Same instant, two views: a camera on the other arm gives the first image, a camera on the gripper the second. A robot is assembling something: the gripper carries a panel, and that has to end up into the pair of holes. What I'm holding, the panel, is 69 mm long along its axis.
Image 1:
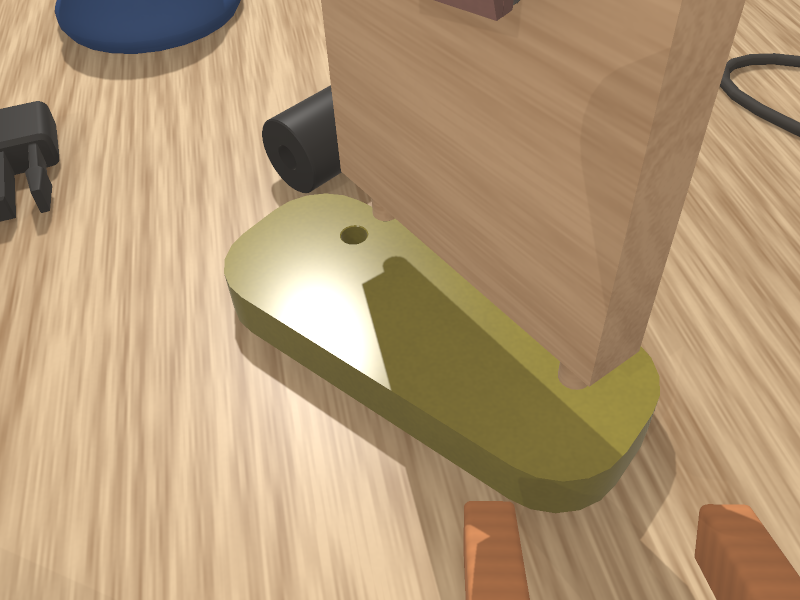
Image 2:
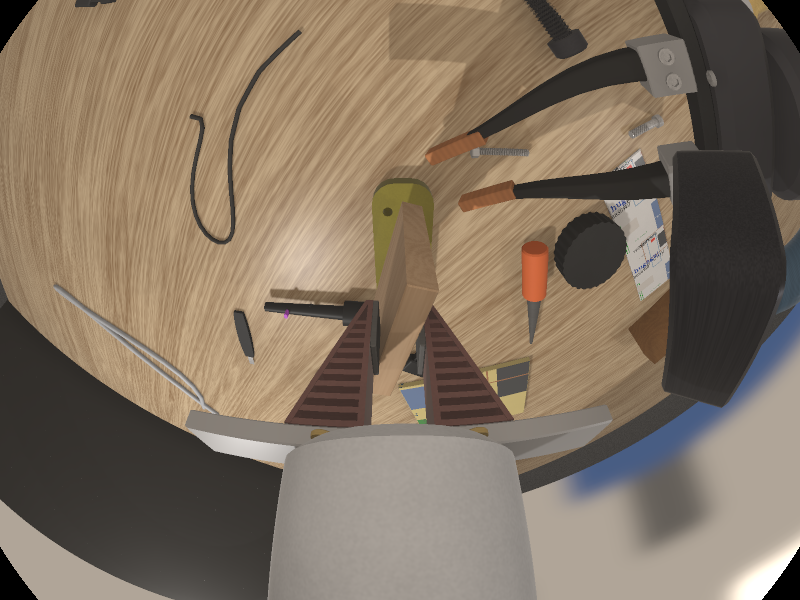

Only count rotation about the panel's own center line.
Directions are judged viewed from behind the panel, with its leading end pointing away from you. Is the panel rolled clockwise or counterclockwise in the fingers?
Clockwise
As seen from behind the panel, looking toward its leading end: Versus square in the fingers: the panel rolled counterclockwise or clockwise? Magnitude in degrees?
Clockwise, 15°
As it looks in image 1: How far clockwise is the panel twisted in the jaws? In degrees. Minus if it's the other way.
15
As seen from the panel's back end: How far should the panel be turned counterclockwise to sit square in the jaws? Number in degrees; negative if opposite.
15
